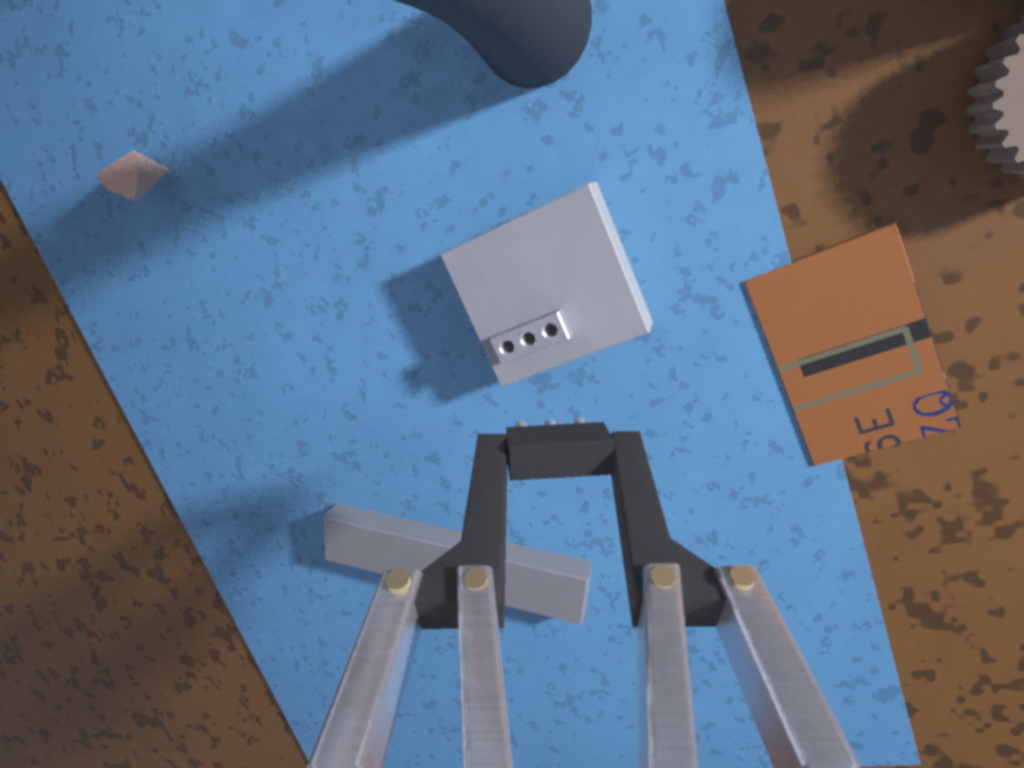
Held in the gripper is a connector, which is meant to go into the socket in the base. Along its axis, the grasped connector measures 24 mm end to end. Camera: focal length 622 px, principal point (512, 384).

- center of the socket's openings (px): (528, 339)
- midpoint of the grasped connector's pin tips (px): (549, 424)
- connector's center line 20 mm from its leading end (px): (559, 454)
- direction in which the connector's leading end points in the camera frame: [-0.06, -0.30, 0.95]
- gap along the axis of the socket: 37.1 mm
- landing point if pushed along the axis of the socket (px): (574, 381)

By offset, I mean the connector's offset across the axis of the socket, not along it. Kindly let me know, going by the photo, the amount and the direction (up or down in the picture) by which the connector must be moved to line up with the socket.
Up, 13.1 mm

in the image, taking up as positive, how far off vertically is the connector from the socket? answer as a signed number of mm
-13.1 mm

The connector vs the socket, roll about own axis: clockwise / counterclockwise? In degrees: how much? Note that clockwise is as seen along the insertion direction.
clockwise, 23.0°

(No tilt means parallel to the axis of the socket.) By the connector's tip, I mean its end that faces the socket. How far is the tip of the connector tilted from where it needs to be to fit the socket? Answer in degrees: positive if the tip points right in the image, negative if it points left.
-19.4°

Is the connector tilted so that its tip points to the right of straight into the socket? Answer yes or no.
no

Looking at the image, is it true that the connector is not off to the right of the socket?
No

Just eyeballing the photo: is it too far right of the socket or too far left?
It's too far right.

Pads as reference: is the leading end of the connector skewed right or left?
left

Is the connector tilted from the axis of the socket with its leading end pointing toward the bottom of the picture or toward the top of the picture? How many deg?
down, 1.7°
